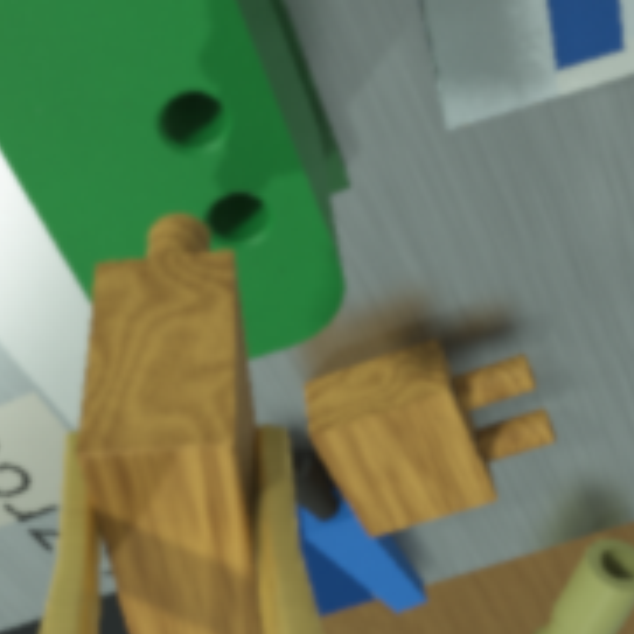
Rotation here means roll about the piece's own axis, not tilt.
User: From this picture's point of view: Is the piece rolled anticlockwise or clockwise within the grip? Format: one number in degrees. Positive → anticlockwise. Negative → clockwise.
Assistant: 7
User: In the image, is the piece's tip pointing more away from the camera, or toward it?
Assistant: Away
